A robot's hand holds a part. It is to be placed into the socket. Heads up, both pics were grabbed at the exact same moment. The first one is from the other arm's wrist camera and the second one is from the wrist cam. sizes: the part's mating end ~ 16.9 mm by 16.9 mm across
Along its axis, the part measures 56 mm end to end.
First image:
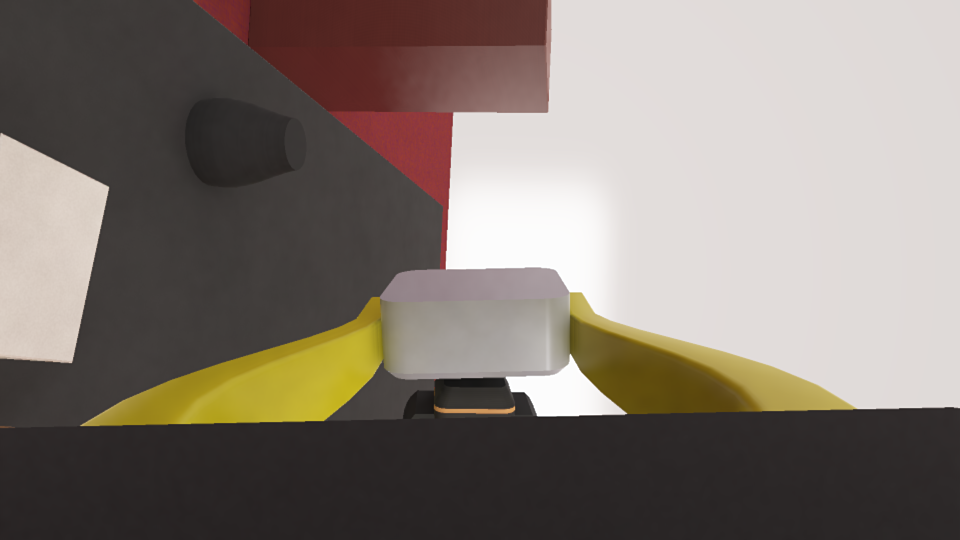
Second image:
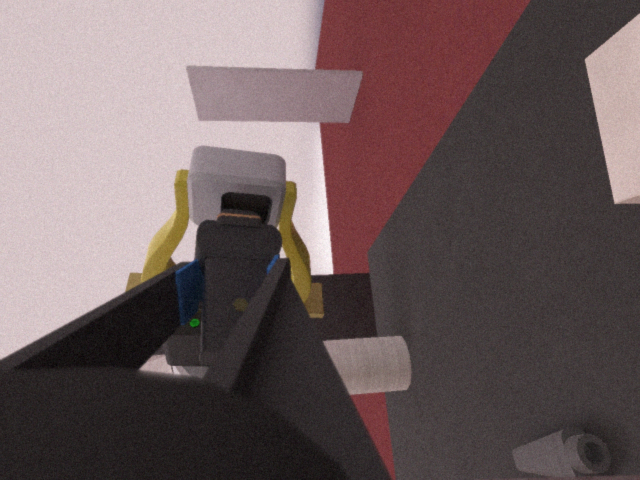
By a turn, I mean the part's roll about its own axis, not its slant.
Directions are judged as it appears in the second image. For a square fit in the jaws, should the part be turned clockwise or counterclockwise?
counterclockwise
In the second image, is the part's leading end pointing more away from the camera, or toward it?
away
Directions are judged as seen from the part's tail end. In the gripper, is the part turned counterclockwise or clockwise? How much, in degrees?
19° clockwise
